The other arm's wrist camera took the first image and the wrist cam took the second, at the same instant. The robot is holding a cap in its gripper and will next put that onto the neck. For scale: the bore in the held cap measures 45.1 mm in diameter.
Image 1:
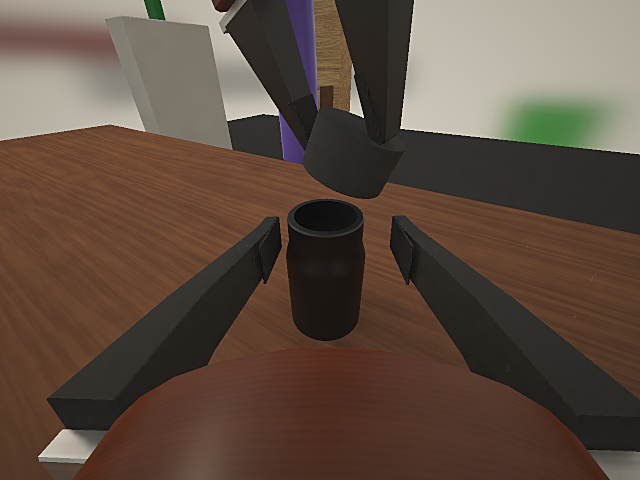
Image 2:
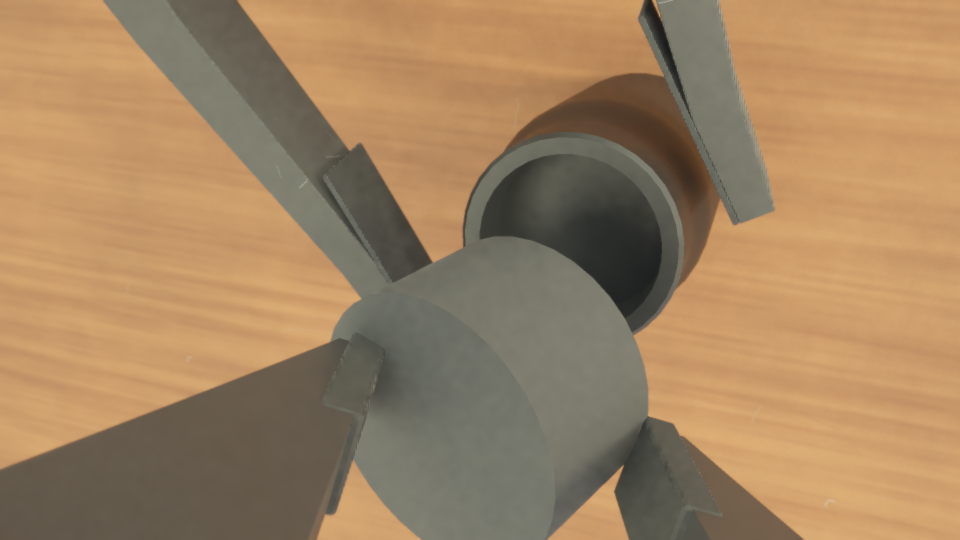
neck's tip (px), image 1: [325, 214]
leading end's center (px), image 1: [342, 174]
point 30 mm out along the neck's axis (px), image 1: [325, 163]
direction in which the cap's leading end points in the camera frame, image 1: [-0.34, 0.73, 0.59]
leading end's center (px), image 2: [531, 362]
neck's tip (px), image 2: [567, 246]
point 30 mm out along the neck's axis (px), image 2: [525, 297]
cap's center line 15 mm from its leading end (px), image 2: [479, 399]
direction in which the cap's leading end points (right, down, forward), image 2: [0.63, -0.34, 0.70]
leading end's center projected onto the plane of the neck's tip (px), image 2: [556, 324]
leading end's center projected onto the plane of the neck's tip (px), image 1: [341, 203]

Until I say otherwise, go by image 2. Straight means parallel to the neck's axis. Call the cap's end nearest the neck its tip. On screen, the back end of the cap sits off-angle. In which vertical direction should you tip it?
Up

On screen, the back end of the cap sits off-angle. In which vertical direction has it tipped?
Down

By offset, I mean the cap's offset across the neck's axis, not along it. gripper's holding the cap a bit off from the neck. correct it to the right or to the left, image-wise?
to the right

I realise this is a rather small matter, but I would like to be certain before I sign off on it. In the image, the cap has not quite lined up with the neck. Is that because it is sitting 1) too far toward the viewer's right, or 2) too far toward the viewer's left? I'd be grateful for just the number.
2

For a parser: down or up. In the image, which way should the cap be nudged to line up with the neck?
up

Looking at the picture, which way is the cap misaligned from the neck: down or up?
Down

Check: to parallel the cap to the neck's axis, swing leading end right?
no

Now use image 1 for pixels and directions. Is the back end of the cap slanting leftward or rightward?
It slants rightward.

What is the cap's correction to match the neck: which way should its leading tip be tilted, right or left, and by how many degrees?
Right, 21 degrees
